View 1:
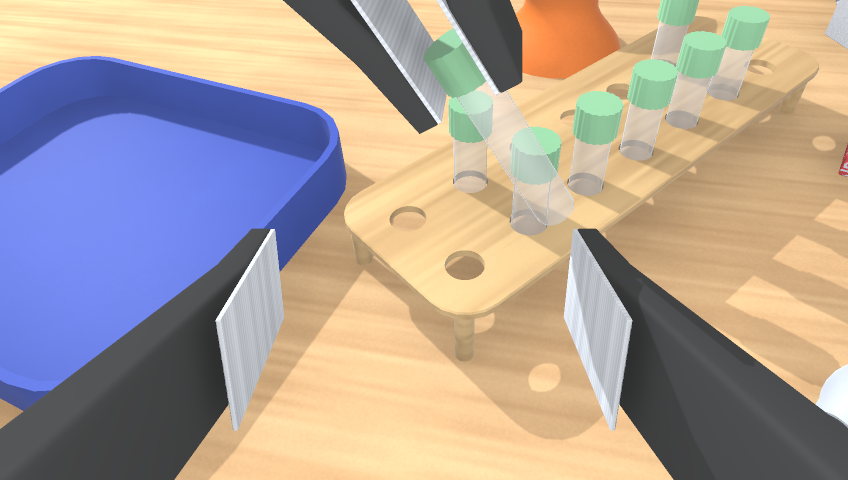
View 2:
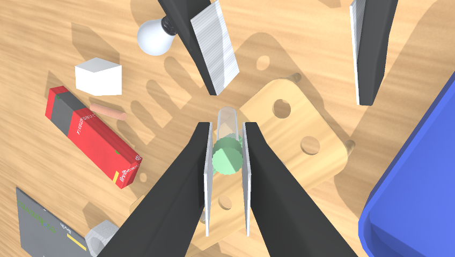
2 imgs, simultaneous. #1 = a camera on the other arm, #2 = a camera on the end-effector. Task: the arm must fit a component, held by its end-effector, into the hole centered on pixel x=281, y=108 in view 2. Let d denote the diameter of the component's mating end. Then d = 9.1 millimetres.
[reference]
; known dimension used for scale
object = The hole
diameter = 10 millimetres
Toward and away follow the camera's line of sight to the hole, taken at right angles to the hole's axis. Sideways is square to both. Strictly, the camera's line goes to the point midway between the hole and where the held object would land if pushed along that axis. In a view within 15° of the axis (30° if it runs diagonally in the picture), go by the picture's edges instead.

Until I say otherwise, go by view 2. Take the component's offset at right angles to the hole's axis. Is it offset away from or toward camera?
Away
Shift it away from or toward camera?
Toward
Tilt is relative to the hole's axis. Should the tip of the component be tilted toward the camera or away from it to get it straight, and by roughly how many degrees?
Toward the camera, 24°
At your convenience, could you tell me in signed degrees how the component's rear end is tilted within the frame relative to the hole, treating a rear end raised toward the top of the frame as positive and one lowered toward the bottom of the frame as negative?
-20°
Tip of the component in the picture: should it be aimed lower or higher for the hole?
lower
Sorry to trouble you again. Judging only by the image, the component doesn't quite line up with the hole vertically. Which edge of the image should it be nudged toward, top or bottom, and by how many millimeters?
Bottom, 10 mm
